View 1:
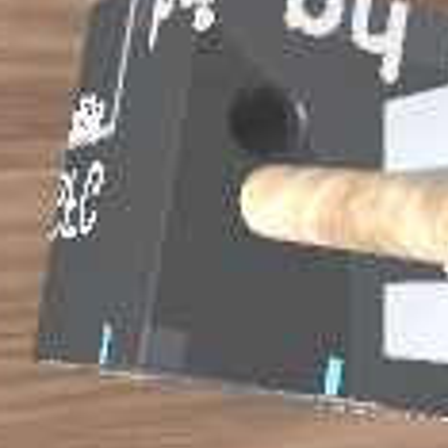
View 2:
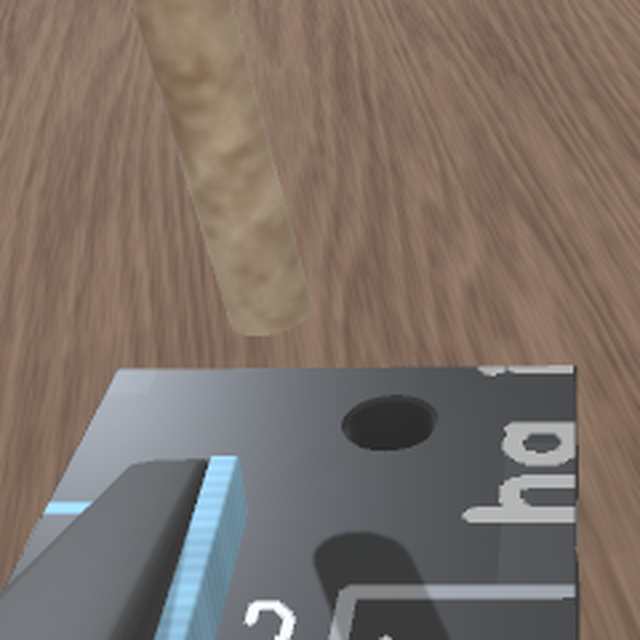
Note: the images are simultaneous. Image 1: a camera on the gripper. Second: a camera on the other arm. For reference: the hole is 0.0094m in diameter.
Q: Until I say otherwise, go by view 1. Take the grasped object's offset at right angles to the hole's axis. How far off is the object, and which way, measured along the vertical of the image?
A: 9.6 mm toward the bottom
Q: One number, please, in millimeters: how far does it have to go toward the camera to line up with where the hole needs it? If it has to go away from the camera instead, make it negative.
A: -7.0 mm
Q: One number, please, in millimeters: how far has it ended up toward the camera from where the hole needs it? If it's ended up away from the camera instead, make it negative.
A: +7.0 mm
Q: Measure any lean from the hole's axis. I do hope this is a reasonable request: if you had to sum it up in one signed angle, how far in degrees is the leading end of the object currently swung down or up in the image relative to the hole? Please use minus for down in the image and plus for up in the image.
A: +6°
